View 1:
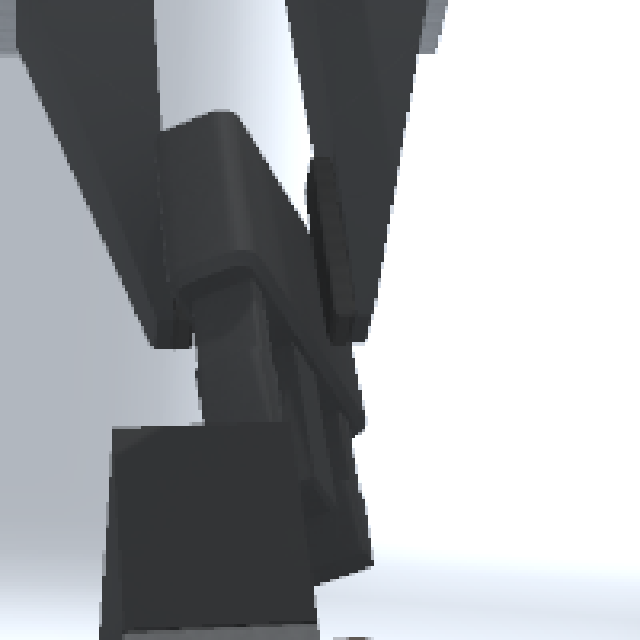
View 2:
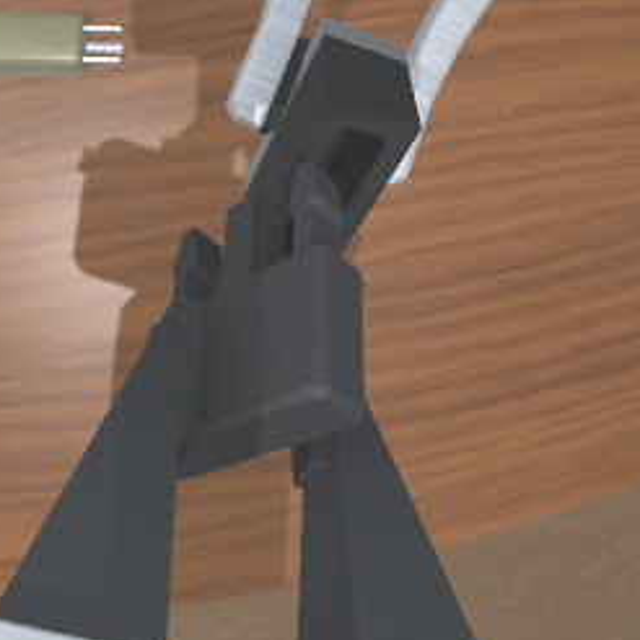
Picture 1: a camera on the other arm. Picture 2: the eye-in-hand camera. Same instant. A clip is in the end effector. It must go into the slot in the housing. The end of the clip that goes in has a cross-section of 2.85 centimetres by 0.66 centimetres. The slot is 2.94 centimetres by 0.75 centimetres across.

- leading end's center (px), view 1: (294, 508)
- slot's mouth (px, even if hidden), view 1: (187, 543)
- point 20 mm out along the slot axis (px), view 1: (172, 360)
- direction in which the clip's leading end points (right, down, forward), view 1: [0.11, 0.63, -0.77]
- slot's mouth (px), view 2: (324, 201)
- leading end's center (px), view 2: (256, 210)
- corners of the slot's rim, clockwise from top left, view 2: (342, 123), (388, 139), (309, 267), (267, 255)
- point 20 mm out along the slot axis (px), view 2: (328, 298)
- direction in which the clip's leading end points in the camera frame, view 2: [0.07, -0.71, 0.70]
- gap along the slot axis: 4 mm
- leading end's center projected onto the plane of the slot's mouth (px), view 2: (257, 191)
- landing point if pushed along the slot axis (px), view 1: (299, 550)

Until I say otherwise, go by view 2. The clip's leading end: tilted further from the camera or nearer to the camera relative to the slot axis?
nearer

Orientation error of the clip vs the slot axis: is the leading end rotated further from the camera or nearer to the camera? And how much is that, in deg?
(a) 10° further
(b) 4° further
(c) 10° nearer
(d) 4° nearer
d

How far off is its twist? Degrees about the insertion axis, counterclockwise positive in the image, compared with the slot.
-28

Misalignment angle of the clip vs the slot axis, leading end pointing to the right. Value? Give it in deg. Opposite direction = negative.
1

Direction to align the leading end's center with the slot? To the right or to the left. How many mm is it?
right, 10 mm

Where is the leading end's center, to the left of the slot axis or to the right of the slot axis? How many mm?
left, 10 mm

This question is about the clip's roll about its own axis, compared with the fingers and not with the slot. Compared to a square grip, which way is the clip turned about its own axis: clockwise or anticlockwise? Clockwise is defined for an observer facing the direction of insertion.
clockwise

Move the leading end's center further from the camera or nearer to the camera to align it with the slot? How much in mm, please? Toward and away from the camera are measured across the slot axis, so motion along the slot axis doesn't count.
further, 2 mm

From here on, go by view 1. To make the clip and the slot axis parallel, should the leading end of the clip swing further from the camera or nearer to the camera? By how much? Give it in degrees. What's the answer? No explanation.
further, 4°

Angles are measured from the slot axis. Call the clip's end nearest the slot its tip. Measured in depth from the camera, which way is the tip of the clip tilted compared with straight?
Toward the camera

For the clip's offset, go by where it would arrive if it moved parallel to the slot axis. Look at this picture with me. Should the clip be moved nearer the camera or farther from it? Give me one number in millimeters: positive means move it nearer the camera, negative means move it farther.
+3 mm

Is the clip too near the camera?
No
